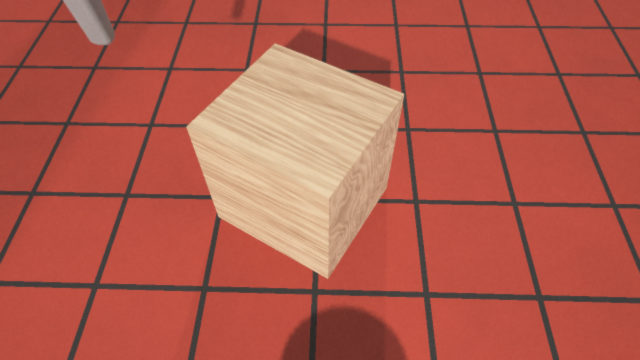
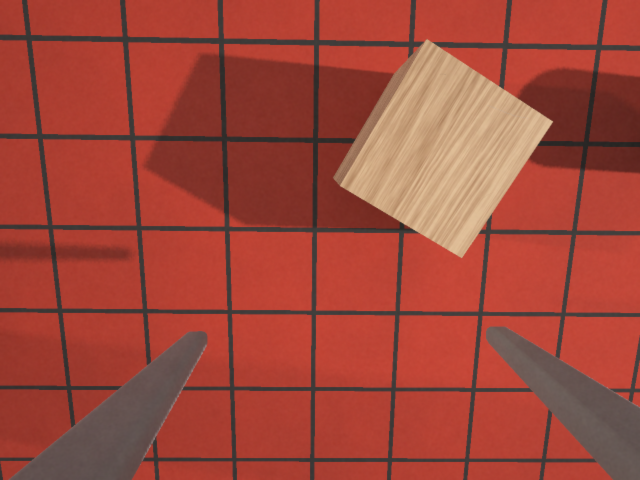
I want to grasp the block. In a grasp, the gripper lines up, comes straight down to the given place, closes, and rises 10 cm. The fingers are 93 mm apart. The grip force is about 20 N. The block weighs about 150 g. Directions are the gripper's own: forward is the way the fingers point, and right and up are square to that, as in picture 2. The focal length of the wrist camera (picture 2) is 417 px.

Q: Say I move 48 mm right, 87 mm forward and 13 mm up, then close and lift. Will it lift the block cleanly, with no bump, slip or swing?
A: No

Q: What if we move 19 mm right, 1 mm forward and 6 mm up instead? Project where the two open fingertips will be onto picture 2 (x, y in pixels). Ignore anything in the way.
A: (264, 318) and (542, 314)

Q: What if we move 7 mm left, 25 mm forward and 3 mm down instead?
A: (207, 318) and (443, 314)

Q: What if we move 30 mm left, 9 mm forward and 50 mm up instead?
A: (112, 186) and (394, 182)

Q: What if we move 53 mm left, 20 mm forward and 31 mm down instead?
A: (90, 392) and (327, 388)

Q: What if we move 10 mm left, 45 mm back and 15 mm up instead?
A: (107, 362) and (528, 354)

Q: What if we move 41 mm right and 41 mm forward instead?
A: (327, 296) and (543, 293)

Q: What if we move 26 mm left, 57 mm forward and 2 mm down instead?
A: (182, 290) and (380, 287)

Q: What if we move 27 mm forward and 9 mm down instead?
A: (226, 330) and (457, 327)
